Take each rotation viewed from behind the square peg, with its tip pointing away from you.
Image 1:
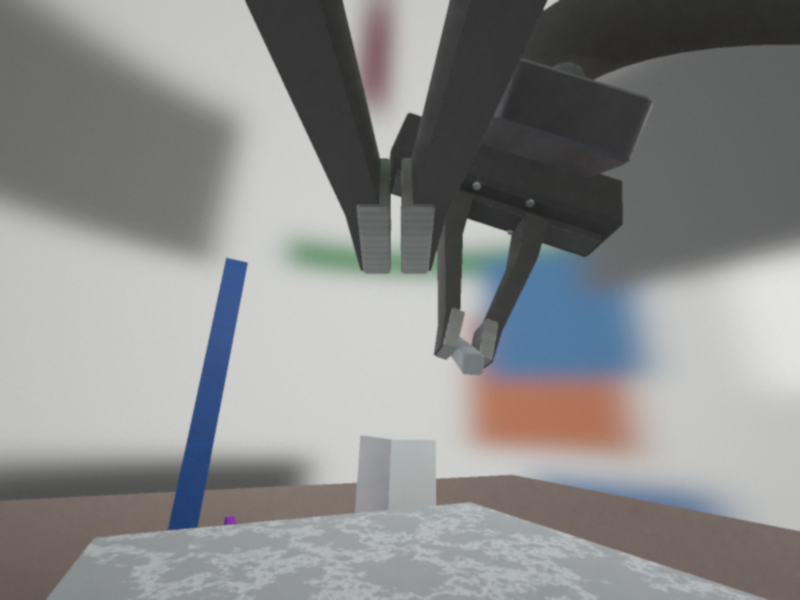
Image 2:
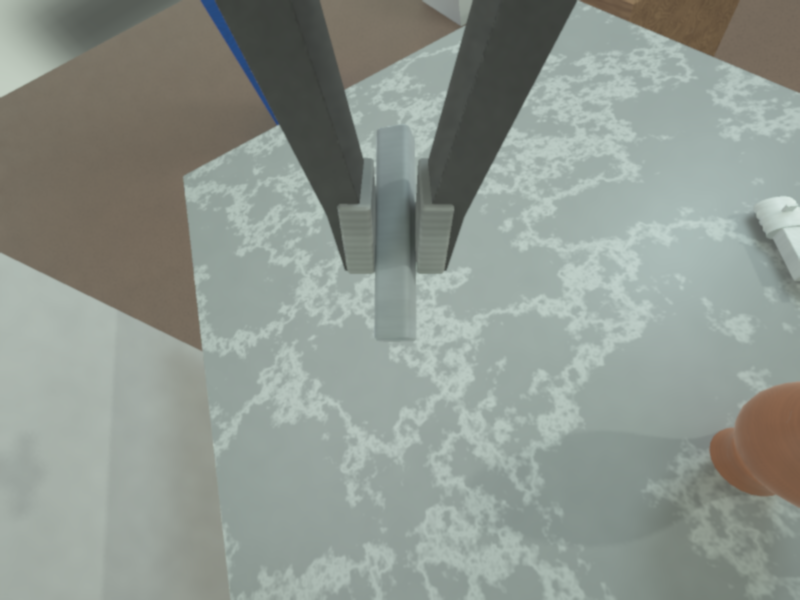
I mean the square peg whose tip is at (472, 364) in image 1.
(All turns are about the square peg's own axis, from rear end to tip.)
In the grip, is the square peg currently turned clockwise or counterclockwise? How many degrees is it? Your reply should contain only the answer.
clockwise, 16 degrees
